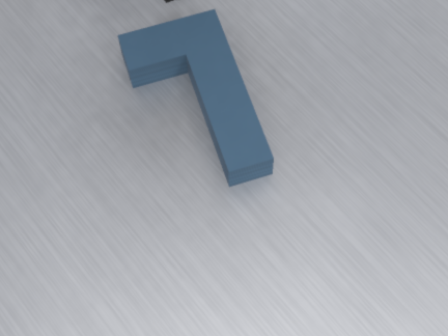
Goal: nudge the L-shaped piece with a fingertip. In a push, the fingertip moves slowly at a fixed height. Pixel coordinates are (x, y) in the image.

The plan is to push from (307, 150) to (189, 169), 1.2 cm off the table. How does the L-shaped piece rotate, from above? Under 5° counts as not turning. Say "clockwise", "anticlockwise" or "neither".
clockwise
